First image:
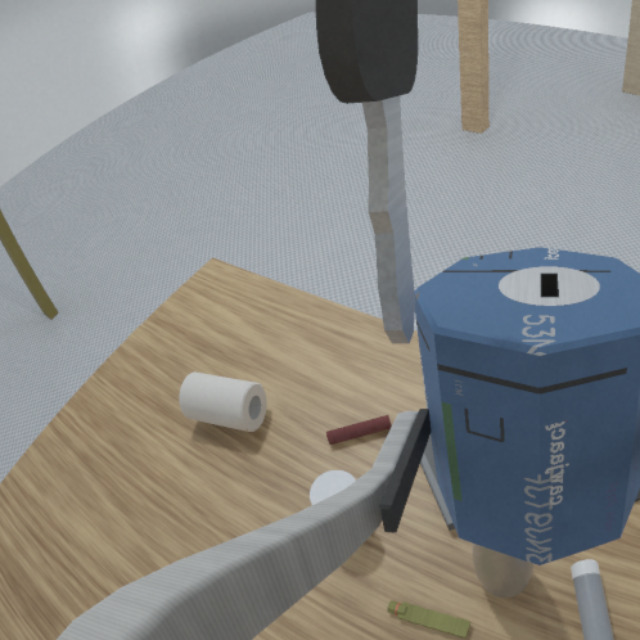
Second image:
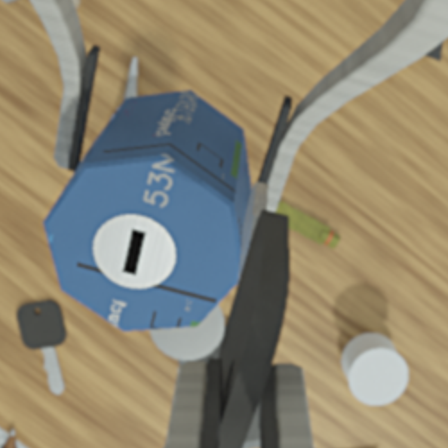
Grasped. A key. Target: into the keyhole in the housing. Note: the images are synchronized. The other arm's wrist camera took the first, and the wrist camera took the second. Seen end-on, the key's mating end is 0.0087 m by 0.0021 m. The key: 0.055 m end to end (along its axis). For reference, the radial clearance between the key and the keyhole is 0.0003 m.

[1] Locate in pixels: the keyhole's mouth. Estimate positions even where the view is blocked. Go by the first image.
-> x=549, y=284
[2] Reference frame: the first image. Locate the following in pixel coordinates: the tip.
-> x=402, y=338
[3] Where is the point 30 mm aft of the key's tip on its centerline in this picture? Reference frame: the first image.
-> x=379, y=80
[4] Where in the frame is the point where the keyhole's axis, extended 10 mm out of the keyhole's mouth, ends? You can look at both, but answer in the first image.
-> x=549, y=218
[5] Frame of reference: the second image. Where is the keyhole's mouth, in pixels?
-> x=134, y=252
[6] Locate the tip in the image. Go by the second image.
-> x=257, y=195
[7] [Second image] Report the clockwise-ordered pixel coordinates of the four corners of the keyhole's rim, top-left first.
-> x=131, y=228, x=146, y=232, x=136, y=275, x=122, y=272
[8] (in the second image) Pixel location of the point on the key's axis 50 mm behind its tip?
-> x=242, y=381
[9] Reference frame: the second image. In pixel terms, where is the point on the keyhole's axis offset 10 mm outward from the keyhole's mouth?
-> x=123, y=281
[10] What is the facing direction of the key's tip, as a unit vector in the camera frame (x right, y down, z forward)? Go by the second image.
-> [0.06, -0.44, 0.90]
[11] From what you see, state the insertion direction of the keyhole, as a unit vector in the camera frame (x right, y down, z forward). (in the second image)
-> [0.06, -0.44, 0.90]
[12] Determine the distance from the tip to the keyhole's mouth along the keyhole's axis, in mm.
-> 0 mm
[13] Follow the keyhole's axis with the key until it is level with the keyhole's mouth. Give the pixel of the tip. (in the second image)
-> x=257, y=194
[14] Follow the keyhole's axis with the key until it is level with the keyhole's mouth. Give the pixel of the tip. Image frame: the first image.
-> x=403, y=339
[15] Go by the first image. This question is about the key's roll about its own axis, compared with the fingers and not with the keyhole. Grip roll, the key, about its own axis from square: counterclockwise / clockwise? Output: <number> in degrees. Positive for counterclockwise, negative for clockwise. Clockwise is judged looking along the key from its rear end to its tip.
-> -13.5
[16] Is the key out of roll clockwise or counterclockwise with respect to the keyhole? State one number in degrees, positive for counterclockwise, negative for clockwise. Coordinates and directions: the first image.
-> +1.1
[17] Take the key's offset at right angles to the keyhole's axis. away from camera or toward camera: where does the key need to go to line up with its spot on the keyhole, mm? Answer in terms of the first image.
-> away from camera, 15 mm
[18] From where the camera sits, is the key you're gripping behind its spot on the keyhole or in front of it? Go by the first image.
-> In front
